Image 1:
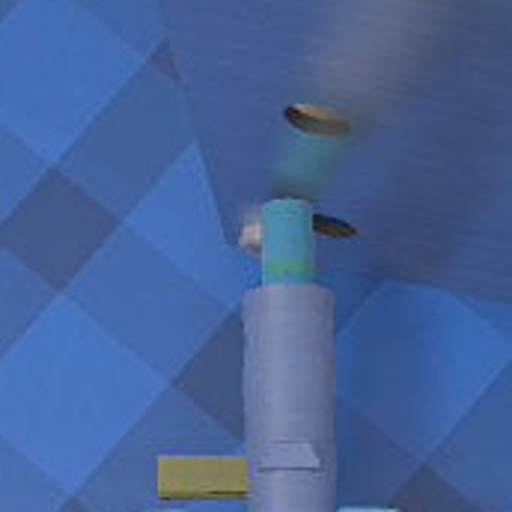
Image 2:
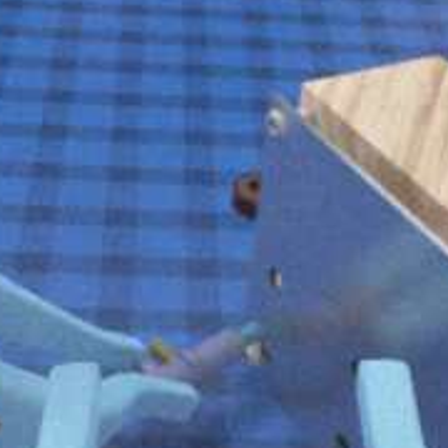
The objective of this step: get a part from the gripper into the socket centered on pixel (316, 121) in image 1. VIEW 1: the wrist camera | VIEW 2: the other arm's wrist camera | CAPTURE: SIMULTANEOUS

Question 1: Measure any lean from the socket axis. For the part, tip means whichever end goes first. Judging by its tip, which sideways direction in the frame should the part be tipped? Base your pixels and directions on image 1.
Right
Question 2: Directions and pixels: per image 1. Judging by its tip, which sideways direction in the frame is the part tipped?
Left
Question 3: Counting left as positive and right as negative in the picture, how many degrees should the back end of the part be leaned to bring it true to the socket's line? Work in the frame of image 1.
15°
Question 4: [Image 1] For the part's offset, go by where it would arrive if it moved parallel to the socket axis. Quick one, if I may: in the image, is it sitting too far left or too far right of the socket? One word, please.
left
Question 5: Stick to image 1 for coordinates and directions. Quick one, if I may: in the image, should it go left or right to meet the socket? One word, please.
right
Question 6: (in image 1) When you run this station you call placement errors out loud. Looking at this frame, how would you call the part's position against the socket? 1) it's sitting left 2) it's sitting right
1
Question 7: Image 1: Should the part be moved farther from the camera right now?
No
